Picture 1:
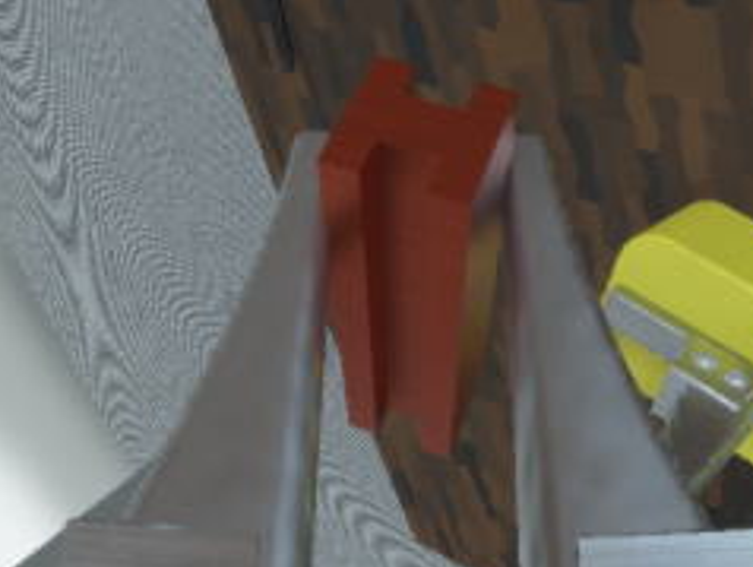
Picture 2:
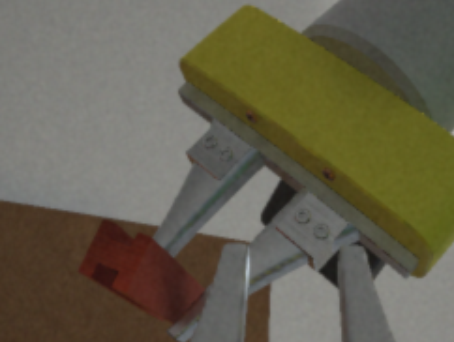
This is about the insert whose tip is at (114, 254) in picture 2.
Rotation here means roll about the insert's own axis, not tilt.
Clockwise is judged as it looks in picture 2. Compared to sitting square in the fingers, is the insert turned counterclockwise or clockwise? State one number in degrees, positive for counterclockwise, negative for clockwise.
20
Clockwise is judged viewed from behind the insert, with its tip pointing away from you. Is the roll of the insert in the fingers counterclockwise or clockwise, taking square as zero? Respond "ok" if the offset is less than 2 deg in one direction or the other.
clockwise
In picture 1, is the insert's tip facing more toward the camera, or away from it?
away
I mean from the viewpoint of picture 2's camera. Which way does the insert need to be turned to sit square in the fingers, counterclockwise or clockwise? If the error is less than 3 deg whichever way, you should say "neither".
clockwise
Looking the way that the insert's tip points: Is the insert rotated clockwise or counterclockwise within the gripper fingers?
clockwise
